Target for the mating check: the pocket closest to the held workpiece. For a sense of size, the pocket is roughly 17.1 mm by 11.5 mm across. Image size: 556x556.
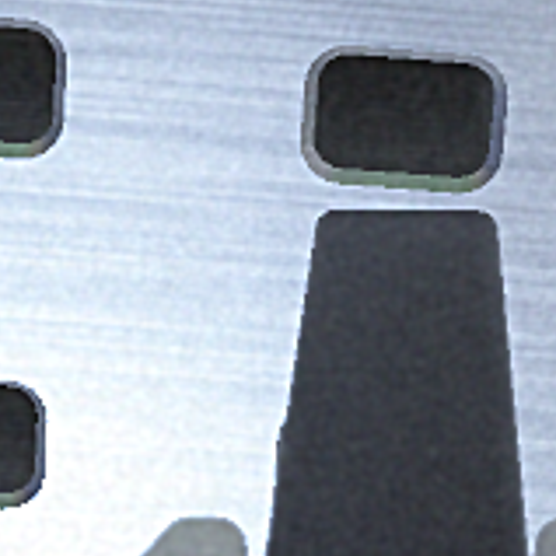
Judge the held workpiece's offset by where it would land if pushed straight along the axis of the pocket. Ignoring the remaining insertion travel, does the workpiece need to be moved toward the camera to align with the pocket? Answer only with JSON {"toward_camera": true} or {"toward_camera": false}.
{"toward_camera": true}

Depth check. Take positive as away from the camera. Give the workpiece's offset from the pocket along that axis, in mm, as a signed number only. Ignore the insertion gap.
+1.2

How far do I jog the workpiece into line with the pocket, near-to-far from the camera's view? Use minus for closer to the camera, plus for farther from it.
-1.2 mm

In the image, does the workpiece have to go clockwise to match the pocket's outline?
Yes.

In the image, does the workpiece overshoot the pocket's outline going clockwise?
No.
